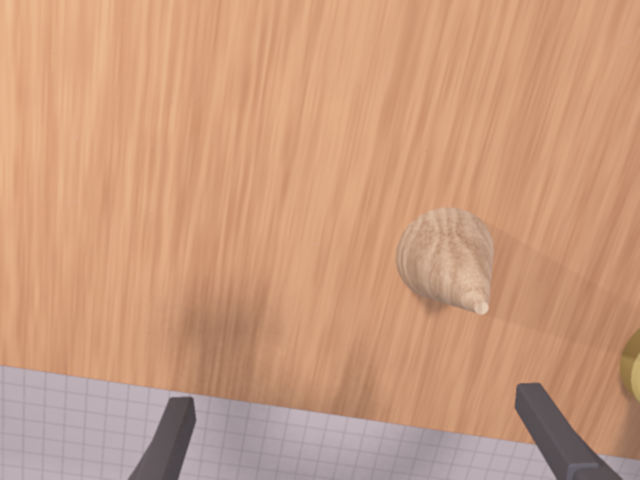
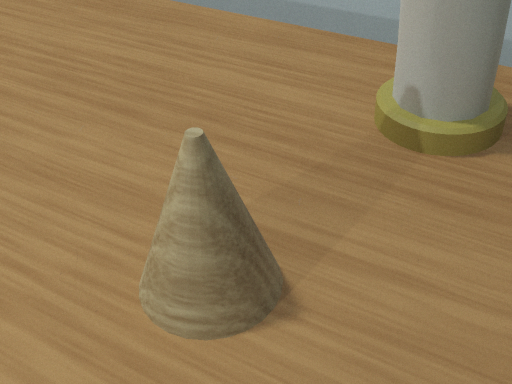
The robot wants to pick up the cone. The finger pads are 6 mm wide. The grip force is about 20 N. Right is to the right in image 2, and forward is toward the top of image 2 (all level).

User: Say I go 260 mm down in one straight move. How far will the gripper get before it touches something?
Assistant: About 249 mm
